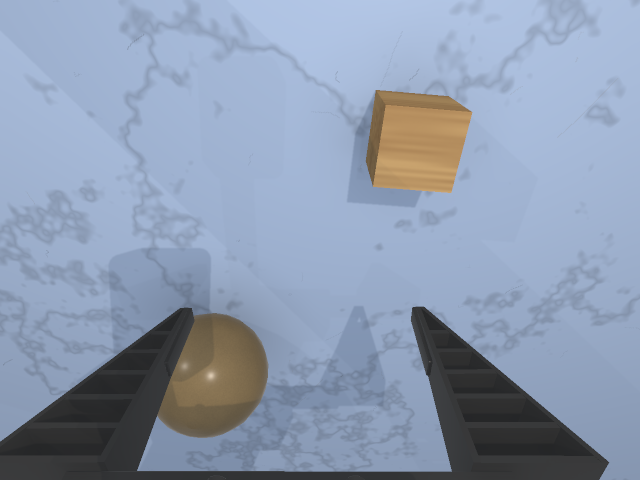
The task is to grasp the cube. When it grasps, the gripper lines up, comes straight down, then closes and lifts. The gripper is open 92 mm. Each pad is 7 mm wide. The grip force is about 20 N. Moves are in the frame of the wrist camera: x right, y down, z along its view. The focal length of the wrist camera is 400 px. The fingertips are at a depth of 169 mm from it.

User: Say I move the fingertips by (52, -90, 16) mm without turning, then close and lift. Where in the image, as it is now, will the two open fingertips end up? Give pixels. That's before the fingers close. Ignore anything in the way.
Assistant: (317, 113) and (517, 111)

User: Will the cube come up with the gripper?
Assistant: Yes

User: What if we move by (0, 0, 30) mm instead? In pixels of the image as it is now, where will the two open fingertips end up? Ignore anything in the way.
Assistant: (212, 303) and (397, 302)

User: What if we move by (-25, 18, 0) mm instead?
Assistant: (134, 357) and (352, 356)

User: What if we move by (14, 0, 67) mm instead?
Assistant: (252, 293) and (408, 292)

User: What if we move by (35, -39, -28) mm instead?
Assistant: (267, 219) and (528, 217)

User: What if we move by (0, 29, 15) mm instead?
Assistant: (203, 370) and (403, 370)

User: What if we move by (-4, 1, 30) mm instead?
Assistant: (204, 304) and (389, 304)

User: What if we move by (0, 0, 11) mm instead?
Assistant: (201, 309) and (405, 308)

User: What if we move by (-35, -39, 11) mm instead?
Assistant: (124, 222) and (328, 221)
